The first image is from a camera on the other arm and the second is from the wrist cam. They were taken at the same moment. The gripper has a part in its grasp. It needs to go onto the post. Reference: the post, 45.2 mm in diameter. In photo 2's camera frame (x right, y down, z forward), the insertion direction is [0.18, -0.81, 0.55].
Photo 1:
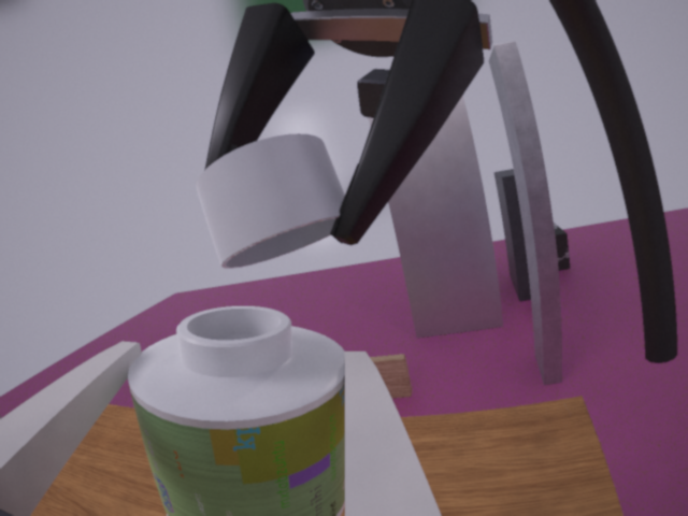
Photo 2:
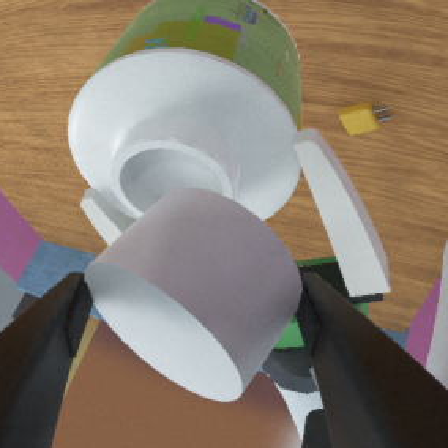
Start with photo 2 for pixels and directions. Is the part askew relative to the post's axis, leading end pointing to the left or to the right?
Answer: Right
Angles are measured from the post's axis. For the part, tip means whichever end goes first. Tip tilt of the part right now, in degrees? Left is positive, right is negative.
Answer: -25°
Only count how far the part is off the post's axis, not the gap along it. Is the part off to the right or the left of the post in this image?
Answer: The right
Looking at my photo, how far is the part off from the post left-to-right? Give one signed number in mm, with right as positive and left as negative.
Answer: +21.1 mm
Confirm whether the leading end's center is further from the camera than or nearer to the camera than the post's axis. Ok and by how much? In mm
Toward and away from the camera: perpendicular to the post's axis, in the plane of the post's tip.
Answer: Nearer, 10.3 mm
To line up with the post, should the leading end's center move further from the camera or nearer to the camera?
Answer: Further
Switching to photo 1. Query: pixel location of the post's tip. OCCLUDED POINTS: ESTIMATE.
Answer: (233, 322)
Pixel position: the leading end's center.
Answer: (288, 243)
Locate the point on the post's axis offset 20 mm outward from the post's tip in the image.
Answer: (230, 272)
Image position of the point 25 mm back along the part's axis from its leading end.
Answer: (265, 180)
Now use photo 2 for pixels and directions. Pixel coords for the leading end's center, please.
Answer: (223, 260)
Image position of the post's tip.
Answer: (170, 189)
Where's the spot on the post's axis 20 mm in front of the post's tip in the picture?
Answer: (156, 234)
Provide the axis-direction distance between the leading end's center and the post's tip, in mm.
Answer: 31.2 mm
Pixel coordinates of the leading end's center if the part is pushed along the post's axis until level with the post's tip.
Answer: (236, 183)
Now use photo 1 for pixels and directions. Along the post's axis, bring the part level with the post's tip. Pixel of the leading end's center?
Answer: (290, 327)
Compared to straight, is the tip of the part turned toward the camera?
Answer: Yes
